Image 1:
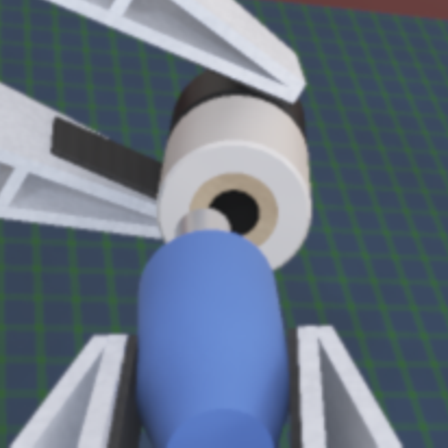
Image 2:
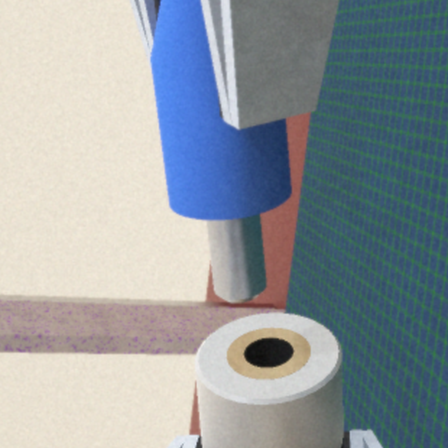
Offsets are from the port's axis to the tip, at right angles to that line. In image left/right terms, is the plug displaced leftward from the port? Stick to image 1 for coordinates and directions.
Yes
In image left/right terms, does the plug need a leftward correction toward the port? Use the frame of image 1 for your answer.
No
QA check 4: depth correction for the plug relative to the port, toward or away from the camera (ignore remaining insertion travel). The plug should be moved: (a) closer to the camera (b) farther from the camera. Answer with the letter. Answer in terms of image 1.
b
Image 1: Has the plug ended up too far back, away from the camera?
No
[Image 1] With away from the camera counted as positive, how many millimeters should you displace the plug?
4.0 mm
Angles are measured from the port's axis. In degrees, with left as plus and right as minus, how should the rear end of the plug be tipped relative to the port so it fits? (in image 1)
+5°
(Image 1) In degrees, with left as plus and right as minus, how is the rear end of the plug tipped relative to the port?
-5°
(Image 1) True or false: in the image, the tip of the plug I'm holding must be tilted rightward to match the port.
True
